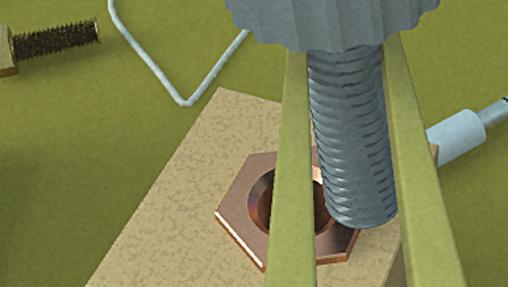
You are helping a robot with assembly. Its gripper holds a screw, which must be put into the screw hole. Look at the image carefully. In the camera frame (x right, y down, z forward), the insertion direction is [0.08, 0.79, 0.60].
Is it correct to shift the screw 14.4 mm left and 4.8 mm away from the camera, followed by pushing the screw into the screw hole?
No. Swing the screw's back end 4° right and 4° toward the camera, pivoting on its leading end. Then make that move, and slide it straight in.
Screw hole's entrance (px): (294, 200)
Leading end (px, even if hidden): (364, 200)
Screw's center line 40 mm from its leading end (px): (343, 46)
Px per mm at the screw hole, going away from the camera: 3.8
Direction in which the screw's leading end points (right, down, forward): [0.15, 0.83, 0.54]
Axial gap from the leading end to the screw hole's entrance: 4.7 mm
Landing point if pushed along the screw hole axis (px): (364, 215)
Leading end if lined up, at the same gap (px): (293, 186)
